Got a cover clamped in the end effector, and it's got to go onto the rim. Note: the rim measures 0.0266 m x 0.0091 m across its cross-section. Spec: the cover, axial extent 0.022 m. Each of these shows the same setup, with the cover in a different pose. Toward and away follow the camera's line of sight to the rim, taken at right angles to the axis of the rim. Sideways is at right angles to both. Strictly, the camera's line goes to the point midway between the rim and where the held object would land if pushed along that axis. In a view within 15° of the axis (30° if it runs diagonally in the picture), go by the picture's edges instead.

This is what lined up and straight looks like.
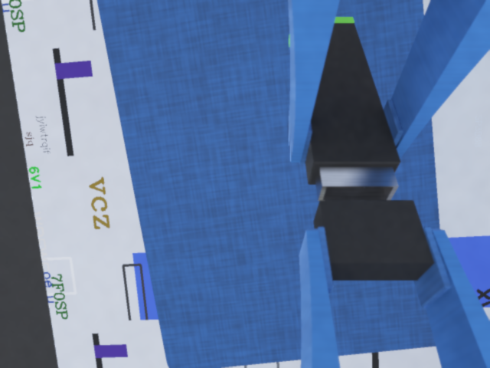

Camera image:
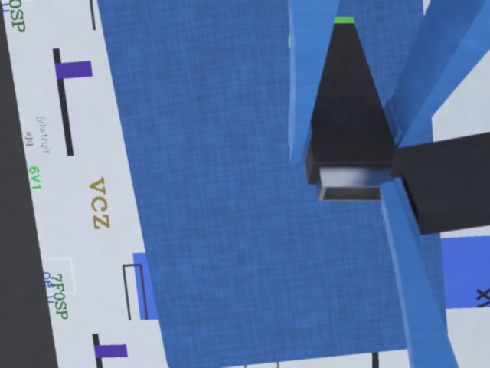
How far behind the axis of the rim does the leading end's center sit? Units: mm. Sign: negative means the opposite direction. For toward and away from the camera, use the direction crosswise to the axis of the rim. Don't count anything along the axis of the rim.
-11.5
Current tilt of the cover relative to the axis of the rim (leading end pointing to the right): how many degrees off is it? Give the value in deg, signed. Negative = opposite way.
-2
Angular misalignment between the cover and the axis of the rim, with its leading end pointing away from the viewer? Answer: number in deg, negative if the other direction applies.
-2
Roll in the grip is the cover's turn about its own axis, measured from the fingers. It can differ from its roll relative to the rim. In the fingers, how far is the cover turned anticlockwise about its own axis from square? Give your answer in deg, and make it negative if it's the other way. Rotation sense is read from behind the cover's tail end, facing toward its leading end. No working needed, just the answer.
-6
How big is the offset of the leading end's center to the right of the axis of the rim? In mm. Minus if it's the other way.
29.4
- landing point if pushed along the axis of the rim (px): (443, 149)
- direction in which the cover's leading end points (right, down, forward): [-0.05, -0.81, 0.59]

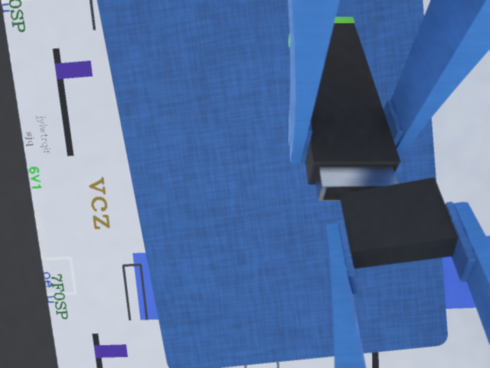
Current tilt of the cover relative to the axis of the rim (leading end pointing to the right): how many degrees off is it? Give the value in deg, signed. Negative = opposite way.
0
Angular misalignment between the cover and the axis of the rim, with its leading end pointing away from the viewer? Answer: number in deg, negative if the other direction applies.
0
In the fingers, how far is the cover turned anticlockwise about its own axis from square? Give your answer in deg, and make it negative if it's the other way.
0
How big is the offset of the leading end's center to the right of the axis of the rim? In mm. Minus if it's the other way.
9.2
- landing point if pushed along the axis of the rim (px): (384, 193)
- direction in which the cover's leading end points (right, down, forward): [0.00, -0.80, 0.60]

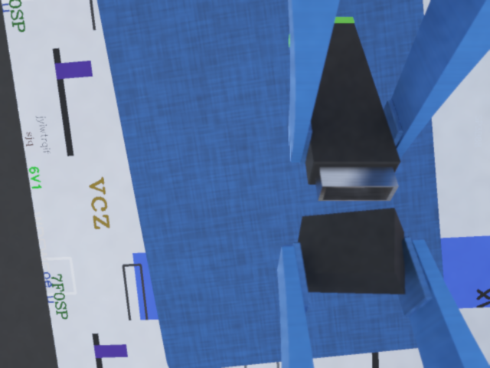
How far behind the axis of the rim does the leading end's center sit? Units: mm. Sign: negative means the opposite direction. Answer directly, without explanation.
1.0
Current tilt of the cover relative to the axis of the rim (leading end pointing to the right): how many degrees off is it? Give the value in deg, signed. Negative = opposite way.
13
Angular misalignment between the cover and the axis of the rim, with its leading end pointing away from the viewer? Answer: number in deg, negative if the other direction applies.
6
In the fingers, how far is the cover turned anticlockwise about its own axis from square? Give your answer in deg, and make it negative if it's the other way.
30
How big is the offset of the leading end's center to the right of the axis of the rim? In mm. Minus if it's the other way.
-4.0
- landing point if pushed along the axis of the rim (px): (346, 197)
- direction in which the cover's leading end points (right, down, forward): [0.25, -0.76, 0.60]

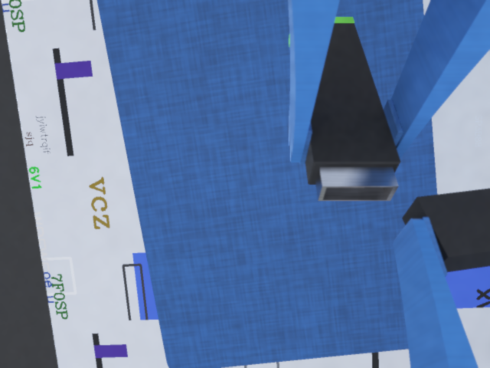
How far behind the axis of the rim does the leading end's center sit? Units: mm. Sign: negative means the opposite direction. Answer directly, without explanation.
17.1
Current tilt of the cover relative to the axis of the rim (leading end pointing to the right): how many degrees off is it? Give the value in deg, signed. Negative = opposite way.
-8
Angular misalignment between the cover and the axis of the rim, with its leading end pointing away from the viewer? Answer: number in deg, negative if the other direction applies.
-4
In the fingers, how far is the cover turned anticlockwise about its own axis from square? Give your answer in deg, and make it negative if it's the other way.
0
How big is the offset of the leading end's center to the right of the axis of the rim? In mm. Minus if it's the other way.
28.4
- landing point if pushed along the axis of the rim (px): (447, 196)
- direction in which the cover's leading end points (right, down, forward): [-0.15, -0.79, 0.59]
